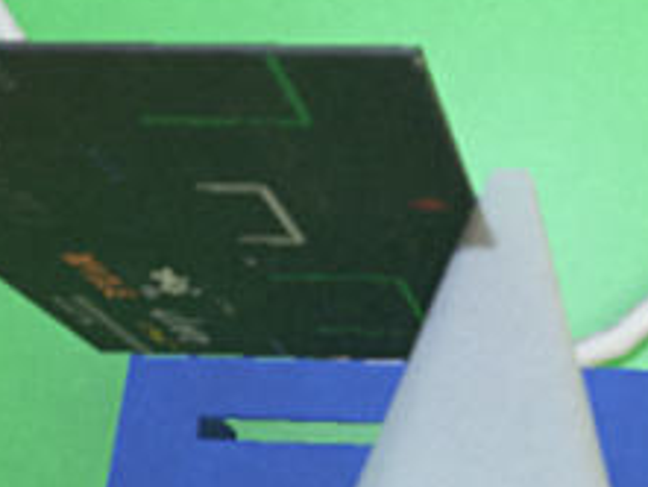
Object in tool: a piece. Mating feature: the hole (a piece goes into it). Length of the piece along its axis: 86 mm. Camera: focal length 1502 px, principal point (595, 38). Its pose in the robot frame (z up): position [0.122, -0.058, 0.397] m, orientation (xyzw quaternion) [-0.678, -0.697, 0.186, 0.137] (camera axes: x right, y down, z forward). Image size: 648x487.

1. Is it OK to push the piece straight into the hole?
Yes. It's lined up and straight, so guide it straight in.

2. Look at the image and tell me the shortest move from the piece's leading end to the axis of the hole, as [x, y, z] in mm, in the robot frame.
[0.2, 0.0, 0.0]

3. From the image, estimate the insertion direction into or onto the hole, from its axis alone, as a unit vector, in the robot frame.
[0.00, 0.00, -1.00]

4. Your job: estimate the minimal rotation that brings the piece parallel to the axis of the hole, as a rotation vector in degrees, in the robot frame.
[0, 0, 0]

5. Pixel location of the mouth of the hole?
(383, 433)

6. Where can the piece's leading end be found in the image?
(316, 355)

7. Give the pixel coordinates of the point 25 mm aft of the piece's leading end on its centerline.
(264, 296)

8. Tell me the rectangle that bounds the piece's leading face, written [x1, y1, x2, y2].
[111, 346, 525, 365]

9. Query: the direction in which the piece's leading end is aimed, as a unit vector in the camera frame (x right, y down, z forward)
[0.06, 0.45, 0.89]

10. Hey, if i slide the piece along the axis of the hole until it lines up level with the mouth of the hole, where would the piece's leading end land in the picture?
(383, 431)

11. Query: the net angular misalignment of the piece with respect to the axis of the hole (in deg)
0
